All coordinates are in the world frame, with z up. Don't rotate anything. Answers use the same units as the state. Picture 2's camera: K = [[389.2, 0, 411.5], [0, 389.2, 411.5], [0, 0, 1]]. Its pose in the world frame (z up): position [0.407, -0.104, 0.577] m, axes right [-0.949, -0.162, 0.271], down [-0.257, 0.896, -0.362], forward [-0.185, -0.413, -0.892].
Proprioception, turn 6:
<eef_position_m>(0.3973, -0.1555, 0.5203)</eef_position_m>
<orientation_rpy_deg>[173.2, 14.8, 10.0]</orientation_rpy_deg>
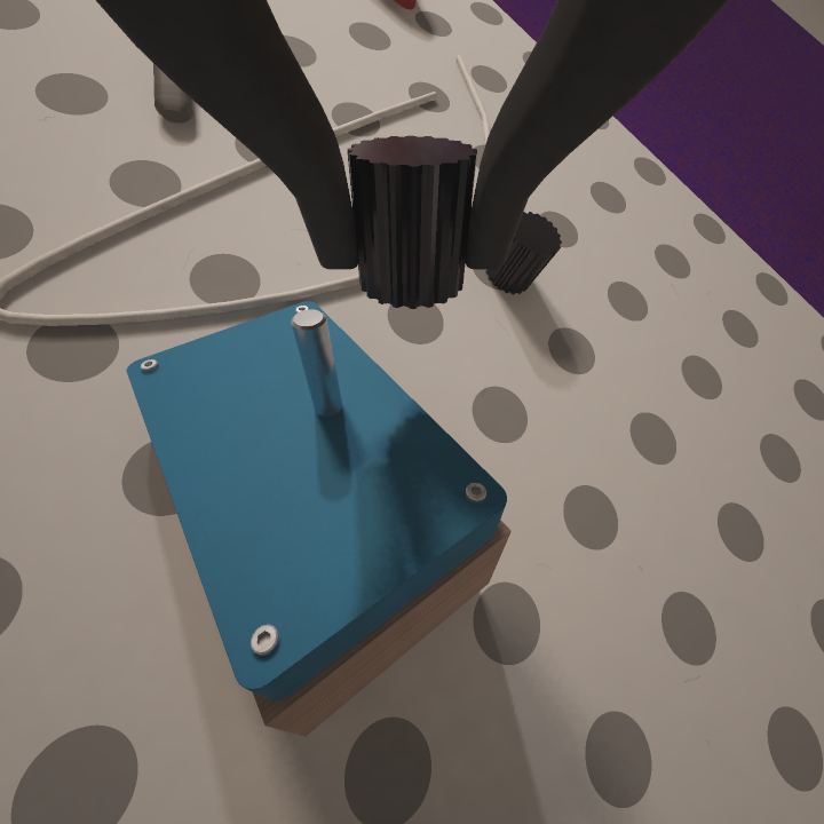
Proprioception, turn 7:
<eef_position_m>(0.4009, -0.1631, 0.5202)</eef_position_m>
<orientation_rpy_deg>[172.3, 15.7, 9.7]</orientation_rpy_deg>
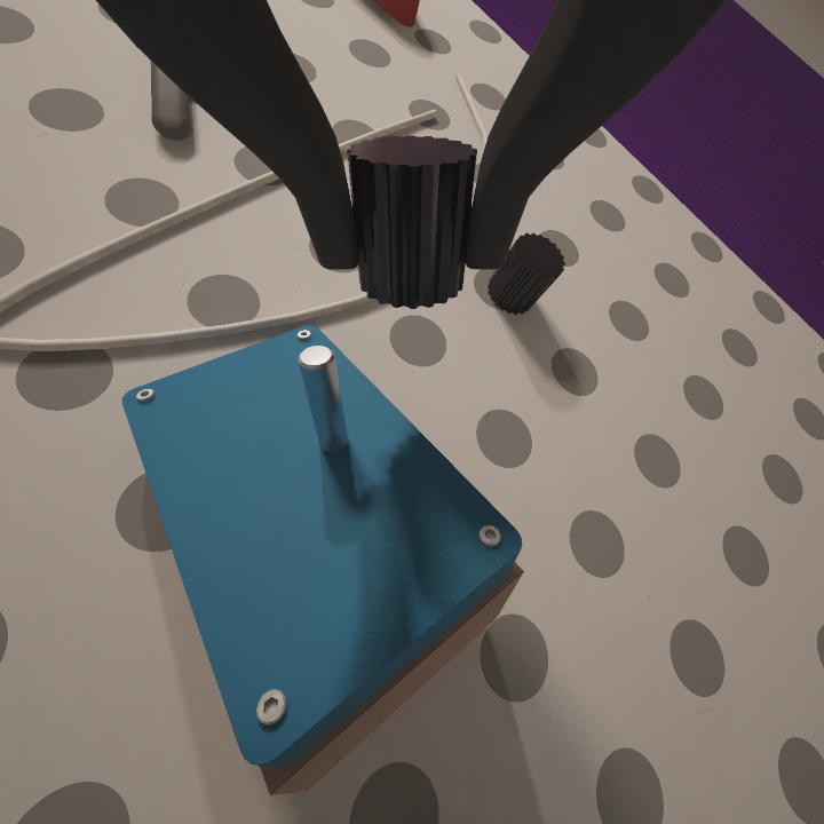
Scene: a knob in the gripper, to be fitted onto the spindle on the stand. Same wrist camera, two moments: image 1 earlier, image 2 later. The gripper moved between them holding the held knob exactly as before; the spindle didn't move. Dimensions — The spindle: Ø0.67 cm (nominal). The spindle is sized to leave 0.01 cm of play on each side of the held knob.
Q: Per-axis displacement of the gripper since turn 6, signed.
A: (0.0036, -0.0076, -0.0001)
